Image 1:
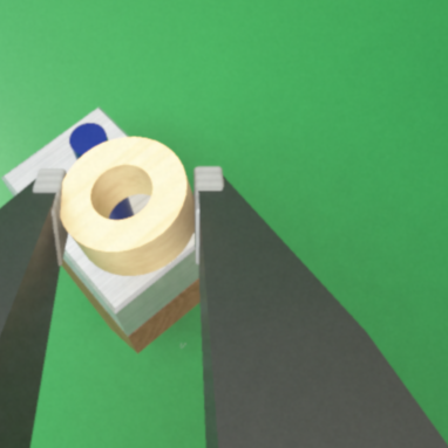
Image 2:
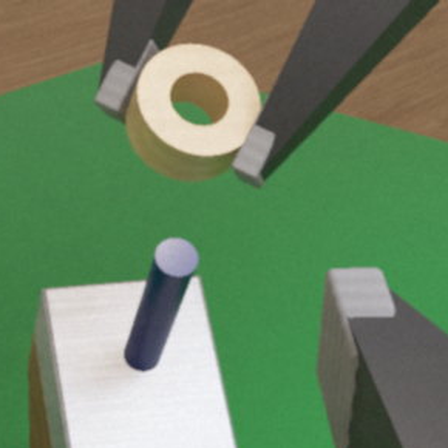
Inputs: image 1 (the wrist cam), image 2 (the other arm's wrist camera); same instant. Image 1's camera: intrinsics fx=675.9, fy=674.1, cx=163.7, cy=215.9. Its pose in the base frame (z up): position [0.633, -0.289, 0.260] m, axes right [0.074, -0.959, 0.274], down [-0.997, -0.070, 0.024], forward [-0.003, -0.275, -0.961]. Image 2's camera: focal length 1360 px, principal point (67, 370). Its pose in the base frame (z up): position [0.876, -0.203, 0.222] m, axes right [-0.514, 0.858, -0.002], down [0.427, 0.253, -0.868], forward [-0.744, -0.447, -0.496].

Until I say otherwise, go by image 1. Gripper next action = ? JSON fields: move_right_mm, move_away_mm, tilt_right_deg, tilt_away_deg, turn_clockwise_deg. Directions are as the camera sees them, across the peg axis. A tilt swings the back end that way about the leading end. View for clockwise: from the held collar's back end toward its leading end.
{"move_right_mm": -3.7, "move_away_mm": 27.5, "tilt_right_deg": 5, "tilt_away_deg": -4, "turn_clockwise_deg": 0}
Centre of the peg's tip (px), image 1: (87, 138)
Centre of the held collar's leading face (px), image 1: (136, 220)
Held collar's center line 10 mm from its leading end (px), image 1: (123, 196)
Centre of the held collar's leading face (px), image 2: (184, 128)
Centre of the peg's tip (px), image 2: (176, 257)
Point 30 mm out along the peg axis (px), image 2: (205, 176)
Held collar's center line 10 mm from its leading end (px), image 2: (197, 103)
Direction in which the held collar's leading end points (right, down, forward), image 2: [-0.17, 0.33, 0.93]
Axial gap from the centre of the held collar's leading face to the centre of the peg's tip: 5.7 mm
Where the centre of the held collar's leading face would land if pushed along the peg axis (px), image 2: (180, 143)
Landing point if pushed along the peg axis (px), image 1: (140, 232)
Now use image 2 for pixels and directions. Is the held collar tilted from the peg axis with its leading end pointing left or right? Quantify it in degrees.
5 deg left
